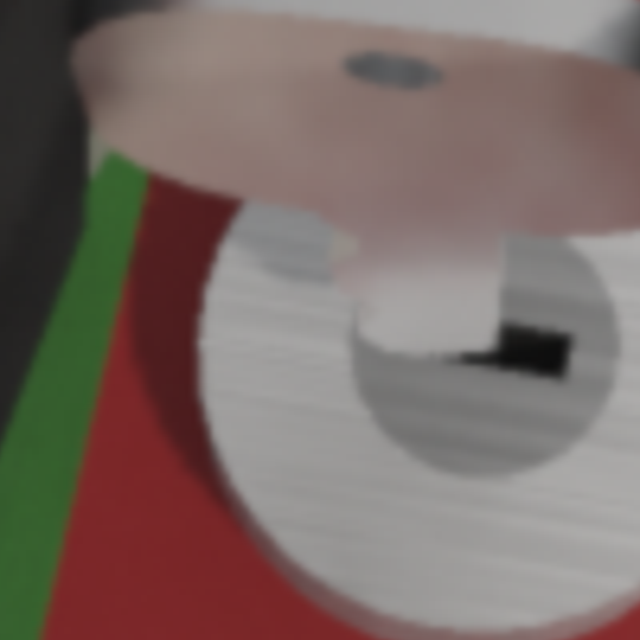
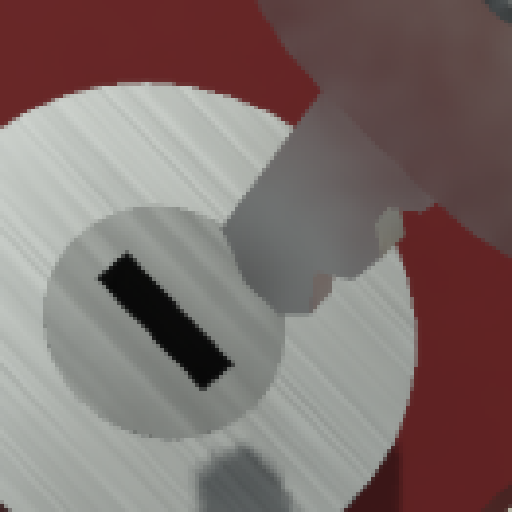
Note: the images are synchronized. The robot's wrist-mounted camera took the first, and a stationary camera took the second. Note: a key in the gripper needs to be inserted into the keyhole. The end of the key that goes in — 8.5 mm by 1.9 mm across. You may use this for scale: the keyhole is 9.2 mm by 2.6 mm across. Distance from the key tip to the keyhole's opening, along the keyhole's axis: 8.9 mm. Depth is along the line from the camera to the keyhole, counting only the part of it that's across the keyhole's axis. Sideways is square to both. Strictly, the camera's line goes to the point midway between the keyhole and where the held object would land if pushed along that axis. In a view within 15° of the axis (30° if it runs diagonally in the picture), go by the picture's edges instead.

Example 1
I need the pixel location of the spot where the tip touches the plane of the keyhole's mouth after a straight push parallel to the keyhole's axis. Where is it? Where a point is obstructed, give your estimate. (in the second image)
(238, 338)

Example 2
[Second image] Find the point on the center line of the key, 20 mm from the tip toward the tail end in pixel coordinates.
(369, 165)

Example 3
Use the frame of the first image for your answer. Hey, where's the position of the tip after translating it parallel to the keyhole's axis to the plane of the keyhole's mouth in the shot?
(409, 378)

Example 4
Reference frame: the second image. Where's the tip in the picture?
(271, 287)

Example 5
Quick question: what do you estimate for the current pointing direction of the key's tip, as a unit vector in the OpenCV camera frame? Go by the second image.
[-0.17, 0.31, 0.94]

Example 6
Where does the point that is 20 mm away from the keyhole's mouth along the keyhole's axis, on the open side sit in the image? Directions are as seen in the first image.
(505, 236)

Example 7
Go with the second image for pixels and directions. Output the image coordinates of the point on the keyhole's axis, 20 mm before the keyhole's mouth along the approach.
(236, 198)

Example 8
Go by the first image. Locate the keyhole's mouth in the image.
(485, 342)

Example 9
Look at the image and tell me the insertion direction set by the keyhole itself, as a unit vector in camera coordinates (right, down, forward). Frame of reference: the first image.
[-0.11, 0.42, 0.90]

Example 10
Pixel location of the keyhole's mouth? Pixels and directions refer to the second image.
(164, 321)

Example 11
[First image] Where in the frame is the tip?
(414, 336)

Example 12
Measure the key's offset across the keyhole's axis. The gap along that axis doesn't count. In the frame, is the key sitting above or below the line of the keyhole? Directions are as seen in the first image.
Below

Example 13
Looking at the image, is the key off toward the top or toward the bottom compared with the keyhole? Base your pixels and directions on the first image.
It's off toward the bottom of the image.

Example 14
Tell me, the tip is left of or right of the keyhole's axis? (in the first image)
Left

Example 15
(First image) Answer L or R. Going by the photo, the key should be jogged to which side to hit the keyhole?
R

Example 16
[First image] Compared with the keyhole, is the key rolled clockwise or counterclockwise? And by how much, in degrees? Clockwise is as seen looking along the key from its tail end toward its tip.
3° counterclockwise
